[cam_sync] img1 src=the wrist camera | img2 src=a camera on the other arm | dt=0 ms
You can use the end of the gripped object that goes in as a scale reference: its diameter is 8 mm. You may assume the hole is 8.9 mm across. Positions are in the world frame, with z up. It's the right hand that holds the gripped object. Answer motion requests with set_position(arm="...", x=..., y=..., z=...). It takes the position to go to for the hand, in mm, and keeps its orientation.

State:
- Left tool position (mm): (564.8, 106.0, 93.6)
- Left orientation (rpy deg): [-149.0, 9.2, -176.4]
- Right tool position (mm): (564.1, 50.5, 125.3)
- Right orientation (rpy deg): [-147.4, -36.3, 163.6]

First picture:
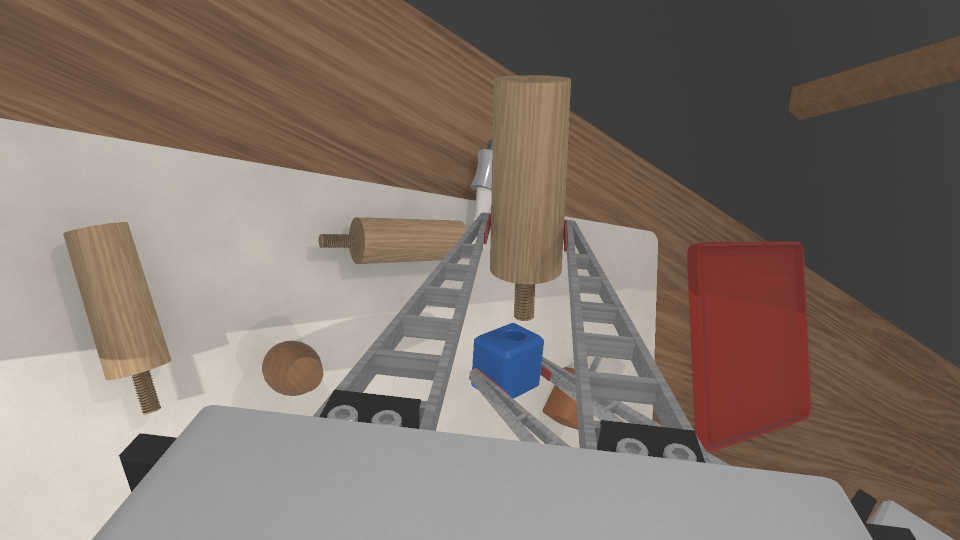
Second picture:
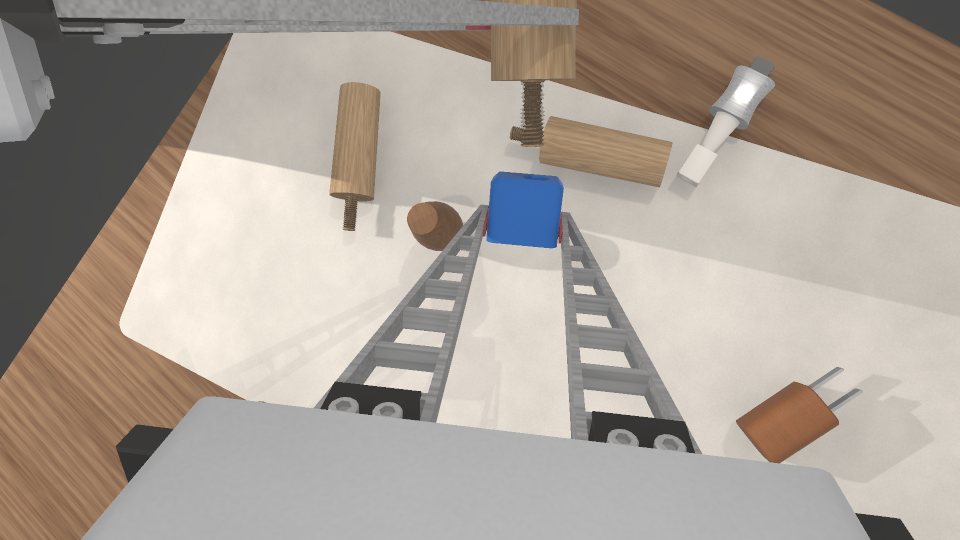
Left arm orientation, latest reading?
[-149.0, 9.2, -176.4]
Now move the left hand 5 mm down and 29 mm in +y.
set_position(arm="left", x=564.8, y=135.0, z=88.6)
